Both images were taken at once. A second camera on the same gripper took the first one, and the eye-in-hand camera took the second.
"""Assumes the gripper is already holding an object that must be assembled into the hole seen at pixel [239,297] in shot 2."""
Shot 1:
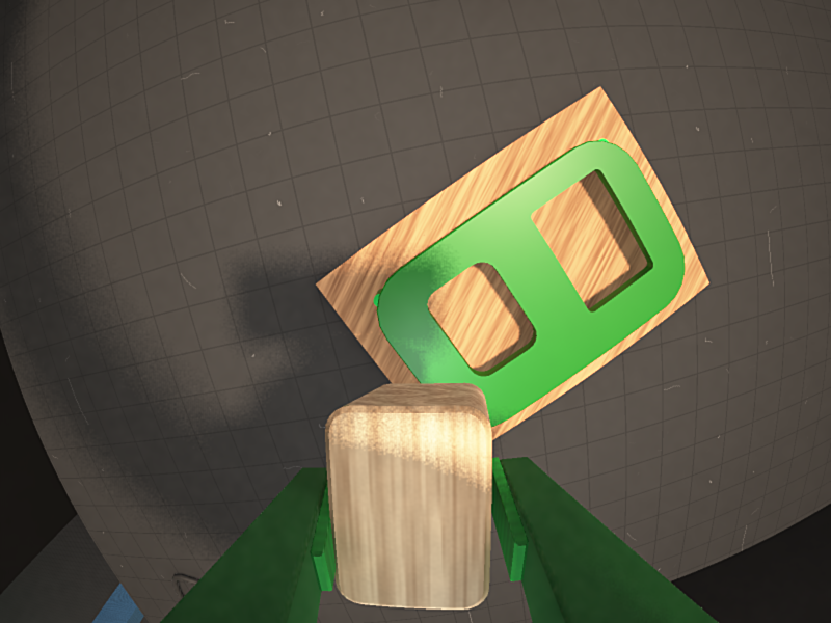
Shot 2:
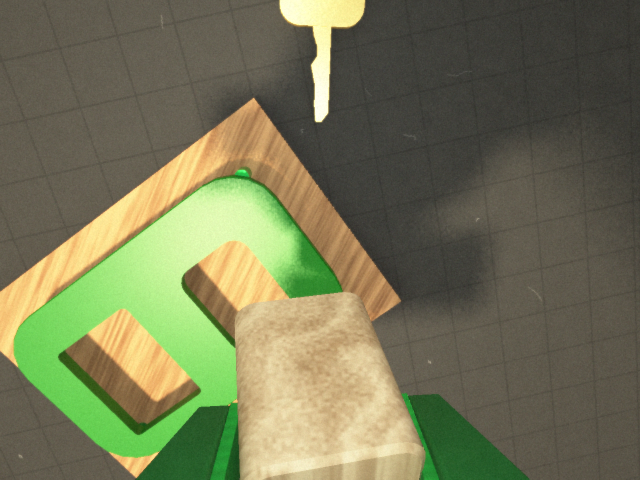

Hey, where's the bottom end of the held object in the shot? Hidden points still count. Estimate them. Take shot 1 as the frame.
(429, 459)

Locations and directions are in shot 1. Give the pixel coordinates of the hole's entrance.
(483, 321)

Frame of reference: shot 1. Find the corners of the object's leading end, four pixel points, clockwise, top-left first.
(376, 387), (481, 386), (481, 526), (381, 524)

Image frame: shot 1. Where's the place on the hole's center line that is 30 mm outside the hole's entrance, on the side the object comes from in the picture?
(498, 347)

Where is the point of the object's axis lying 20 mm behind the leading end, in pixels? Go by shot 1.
(417, 491)

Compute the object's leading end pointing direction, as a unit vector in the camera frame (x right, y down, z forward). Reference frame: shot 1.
[0.13, 0.06, 0.99]

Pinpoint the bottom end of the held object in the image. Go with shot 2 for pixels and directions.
(301, 360)

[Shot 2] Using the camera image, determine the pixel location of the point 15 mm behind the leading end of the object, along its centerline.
(314, 426)

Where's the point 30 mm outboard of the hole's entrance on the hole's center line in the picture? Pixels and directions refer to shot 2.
(228, 338)

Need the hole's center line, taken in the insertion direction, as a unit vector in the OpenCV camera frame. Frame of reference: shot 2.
[-0.07, -0.26, 0.96]

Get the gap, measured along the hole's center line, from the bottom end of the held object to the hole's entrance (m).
0.0656

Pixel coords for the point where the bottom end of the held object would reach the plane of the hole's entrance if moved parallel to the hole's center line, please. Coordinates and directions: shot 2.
(295, 258)

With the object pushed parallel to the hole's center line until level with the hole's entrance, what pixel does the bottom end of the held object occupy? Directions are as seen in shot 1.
(426, 358)

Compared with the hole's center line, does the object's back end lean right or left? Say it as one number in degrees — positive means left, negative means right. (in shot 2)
-9

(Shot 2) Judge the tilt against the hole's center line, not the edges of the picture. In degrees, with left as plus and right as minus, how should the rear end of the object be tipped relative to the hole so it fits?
+9°

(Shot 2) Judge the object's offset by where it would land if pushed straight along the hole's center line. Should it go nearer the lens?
No

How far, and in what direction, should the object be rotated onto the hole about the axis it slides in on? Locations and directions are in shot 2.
33 degrees counterclockwise

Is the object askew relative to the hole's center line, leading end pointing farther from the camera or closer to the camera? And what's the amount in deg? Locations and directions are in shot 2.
15 deg closer

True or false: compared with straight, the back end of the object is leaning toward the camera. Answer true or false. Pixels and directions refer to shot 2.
false

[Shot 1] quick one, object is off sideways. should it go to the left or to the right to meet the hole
to the right
